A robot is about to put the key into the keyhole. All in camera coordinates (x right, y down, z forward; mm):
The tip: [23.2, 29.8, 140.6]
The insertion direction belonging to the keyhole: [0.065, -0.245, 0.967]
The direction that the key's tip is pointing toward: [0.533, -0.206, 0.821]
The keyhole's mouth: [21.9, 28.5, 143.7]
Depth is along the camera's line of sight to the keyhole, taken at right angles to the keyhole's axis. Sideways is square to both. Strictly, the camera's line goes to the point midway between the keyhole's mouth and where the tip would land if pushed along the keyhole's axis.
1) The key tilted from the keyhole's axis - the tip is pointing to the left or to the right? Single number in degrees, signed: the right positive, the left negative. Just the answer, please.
27.7
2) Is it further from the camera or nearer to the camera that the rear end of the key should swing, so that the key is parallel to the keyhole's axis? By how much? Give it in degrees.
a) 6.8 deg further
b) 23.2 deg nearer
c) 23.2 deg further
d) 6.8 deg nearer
a
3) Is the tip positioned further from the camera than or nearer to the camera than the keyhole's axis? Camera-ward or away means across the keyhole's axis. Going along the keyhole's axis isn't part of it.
further
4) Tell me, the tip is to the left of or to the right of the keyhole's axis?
right
